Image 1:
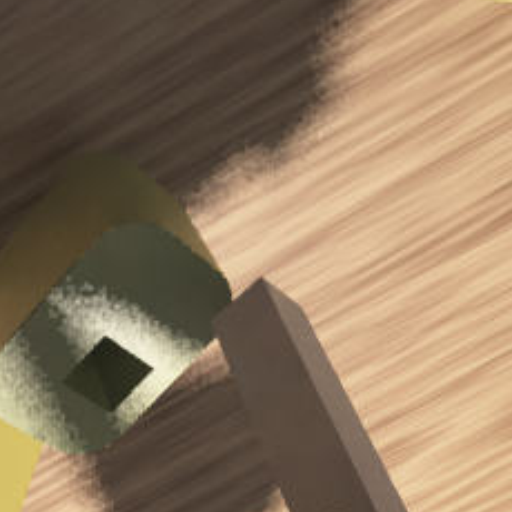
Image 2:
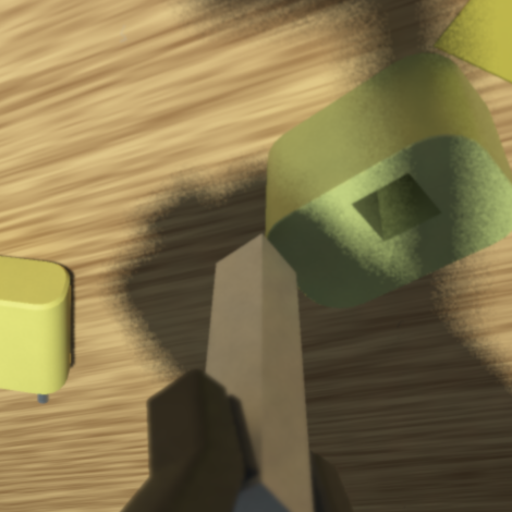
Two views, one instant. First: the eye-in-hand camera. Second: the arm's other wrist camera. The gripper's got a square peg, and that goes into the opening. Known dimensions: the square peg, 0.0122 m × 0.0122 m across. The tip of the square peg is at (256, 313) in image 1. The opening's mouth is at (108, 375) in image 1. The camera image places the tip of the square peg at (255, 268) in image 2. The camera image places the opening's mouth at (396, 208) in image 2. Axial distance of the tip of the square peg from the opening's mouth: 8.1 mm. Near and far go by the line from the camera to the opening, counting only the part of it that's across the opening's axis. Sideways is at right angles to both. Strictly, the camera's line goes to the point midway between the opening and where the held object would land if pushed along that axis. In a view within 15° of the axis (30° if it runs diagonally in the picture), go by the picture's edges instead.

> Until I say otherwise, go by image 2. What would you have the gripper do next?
Tilt the square peg's tail end 2° left and 12° away from the camera, pivoting on its tip. Shift the square peg 29.2 mm right and 6.8 mm towards the camera. Then guide it straight in.
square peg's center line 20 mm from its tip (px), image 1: (292, 392)
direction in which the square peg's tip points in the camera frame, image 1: [-0.23, -0.74, 0.63]
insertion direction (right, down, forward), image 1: [-0.21, -0.60, 0.77]
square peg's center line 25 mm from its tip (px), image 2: (254, 330)
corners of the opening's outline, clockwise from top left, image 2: (350, 204), (408, 172), (442, 212), (384, 241)
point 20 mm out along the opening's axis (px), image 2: (406, 270)
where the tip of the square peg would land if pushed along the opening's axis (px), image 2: (256, 245)
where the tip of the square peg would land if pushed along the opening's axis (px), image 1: (243, 292)
